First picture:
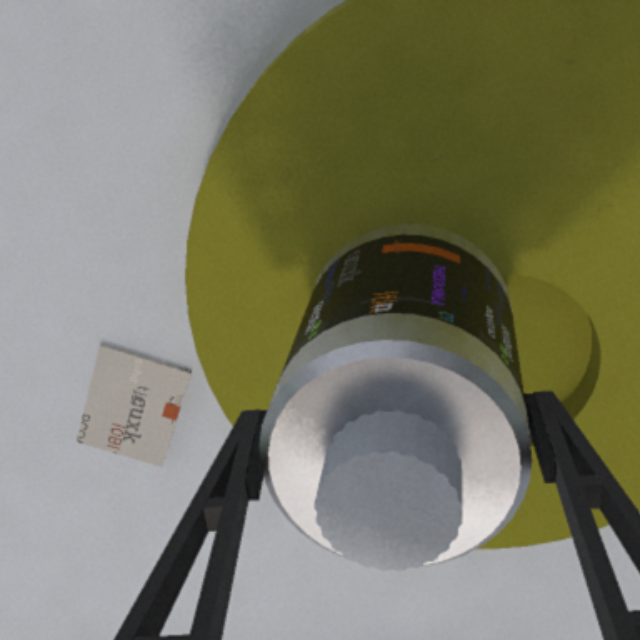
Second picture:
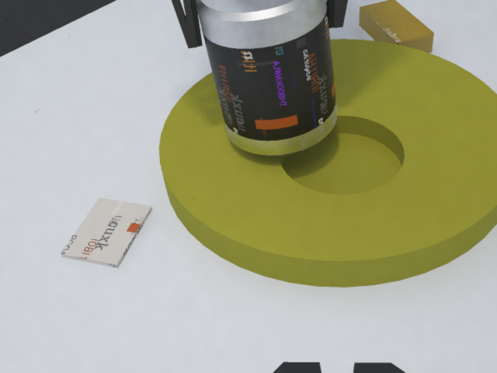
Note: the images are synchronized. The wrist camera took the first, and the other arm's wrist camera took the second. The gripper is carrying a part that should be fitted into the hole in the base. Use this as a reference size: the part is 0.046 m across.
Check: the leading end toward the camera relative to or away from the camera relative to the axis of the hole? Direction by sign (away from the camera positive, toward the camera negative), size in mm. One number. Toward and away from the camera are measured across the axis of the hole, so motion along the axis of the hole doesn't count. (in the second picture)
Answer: 13.6
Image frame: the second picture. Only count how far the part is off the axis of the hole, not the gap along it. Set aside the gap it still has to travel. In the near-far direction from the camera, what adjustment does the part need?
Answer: Move it nearer the camera.
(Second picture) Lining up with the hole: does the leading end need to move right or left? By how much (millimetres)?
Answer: Right, 23.7 mm
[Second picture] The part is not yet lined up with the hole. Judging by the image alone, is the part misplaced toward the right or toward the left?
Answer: Toward the left
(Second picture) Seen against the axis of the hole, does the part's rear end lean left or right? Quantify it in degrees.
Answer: Left, 5°
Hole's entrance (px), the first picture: (498, 369)
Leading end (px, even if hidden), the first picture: (410, 317)
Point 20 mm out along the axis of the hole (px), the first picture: (509, 411)
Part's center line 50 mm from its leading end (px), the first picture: (397, 433)
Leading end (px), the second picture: (281, 123)
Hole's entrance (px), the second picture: (341, 152)
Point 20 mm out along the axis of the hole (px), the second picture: (341, 111)
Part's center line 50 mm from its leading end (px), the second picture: (263, 12)
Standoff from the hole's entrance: 5.1 mm
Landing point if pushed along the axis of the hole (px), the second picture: (282, 133)
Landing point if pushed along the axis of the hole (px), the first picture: (409, 308)
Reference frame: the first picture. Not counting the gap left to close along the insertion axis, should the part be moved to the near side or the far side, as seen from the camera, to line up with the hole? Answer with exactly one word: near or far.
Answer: far
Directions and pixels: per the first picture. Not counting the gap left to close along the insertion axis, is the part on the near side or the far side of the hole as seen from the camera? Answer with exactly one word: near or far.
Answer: near
